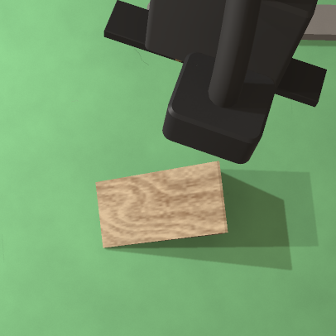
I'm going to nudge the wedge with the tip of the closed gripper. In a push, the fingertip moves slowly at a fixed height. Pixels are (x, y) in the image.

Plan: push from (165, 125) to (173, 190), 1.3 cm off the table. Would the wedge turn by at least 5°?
No.
